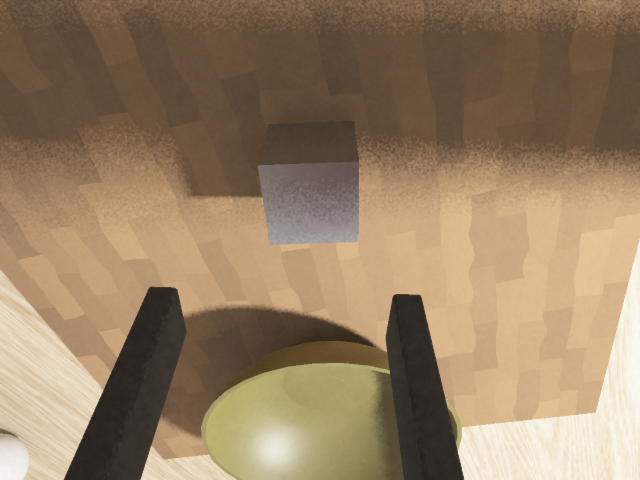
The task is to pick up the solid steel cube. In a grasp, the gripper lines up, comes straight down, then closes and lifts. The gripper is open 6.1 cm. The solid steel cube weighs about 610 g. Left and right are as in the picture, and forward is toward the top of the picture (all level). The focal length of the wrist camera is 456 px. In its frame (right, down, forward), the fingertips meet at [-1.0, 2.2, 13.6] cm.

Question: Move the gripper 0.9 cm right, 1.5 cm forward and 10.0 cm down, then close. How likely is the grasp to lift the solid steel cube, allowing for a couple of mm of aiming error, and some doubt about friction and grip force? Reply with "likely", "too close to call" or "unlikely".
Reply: too close to call
